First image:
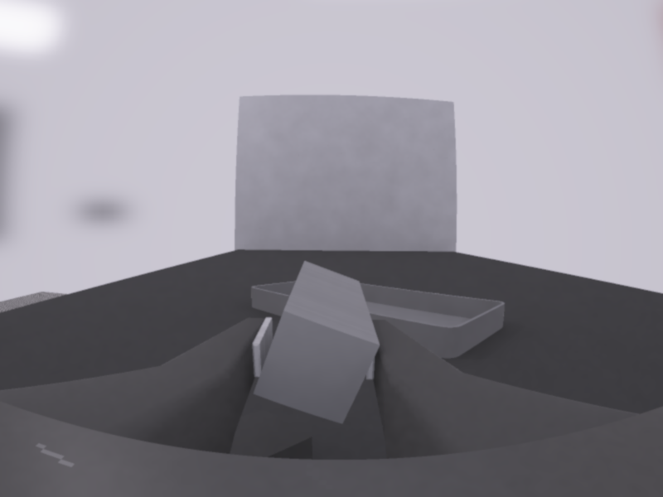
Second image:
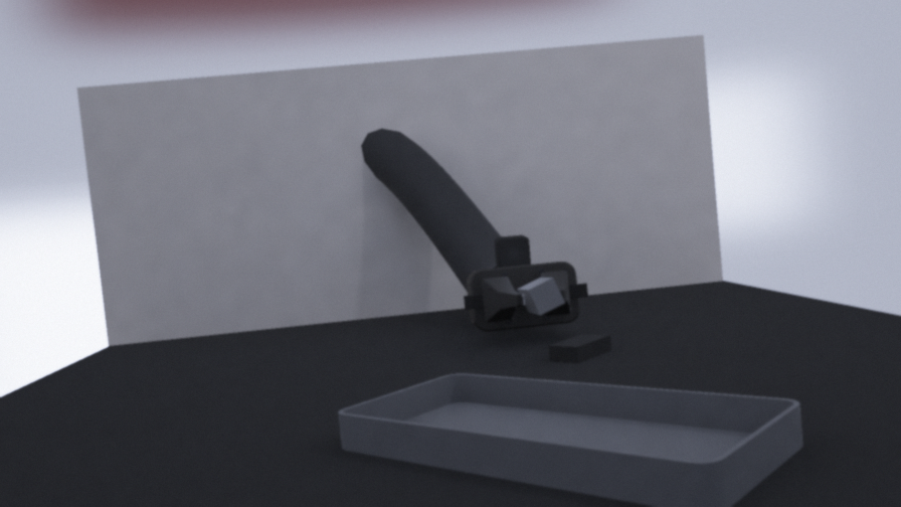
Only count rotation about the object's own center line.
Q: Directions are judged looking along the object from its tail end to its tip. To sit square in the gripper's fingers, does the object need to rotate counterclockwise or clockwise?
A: Counterclockwise
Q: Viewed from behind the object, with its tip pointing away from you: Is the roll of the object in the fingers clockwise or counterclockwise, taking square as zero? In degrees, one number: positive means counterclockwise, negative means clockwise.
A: -20
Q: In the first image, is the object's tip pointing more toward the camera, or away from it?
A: Away
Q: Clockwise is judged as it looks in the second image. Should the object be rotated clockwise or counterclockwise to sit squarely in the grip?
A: Clockwise
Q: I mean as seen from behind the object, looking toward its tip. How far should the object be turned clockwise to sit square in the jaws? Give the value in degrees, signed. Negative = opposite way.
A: -20
